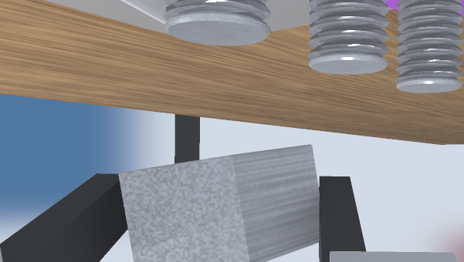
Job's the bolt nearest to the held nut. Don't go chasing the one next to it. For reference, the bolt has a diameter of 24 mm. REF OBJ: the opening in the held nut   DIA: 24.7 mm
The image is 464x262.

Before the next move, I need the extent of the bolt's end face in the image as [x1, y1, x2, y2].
[168, 20, 266, 45]
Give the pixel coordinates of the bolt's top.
(218, 34)
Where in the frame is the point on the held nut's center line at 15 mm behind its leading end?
(223, 227)
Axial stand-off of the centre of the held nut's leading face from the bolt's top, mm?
28 mm
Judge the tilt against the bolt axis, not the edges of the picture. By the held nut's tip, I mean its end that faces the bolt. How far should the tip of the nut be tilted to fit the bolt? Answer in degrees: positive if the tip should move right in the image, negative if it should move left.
+10°
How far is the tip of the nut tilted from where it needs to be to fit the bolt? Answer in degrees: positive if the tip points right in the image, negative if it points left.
-10°
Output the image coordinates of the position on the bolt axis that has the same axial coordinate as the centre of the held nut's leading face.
(217, 160)
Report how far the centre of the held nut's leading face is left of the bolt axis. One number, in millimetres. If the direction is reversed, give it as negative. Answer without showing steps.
+1
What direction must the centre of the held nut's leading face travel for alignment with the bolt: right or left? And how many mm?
1 mm right
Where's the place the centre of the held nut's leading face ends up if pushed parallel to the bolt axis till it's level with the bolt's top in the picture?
(212, 27)
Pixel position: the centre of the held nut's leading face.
(211, 159)
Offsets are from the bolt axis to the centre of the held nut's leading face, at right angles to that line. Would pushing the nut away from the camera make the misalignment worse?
No
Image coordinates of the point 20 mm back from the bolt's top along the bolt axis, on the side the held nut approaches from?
(217, 123)
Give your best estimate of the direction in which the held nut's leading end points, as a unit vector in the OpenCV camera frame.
[-0.15, -0.99, -0.06]
